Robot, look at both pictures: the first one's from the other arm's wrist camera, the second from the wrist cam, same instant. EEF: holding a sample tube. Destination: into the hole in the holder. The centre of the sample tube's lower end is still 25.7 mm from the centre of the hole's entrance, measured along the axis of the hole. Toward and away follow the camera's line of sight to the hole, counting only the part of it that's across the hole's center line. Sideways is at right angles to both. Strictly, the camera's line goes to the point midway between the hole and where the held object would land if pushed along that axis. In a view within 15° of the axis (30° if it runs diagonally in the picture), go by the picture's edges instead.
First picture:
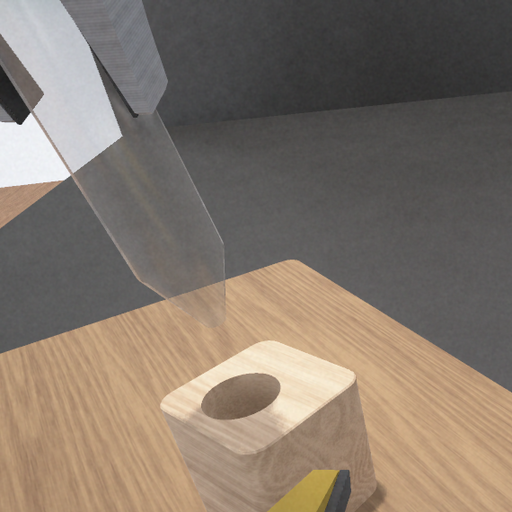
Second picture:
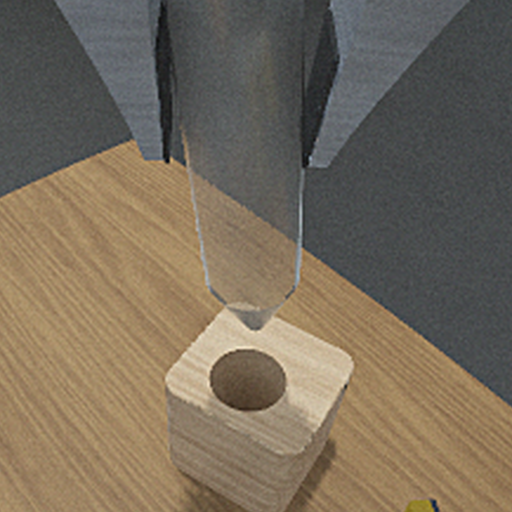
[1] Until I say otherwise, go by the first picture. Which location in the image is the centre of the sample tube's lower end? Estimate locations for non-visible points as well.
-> [216, 321]
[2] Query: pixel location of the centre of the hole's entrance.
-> [241, 395]
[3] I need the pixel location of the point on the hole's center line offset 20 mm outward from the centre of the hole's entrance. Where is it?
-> [222, 339]
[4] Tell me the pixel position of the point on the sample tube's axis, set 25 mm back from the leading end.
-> [171, 242]
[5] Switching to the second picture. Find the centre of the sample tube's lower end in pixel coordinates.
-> [255, 322]
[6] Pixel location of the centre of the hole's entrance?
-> [248, 379]
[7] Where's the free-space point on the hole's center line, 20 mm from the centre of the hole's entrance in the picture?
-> [253, 336]
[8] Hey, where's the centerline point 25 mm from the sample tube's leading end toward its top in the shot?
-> [251, 258]
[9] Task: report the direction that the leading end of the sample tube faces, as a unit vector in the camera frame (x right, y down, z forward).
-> [0.09, 0.58, 0.81]
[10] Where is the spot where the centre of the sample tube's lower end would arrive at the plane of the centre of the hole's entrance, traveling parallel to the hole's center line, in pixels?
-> [247, 379]
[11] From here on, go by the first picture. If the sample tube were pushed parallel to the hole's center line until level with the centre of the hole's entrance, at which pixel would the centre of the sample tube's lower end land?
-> [241, 395]
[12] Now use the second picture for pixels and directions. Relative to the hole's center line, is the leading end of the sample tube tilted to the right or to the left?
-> Right
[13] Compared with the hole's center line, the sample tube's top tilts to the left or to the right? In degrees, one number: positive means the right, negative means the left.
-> -6
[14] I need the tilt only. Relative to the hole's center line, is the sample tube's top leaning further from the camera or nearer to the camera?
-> Nearer
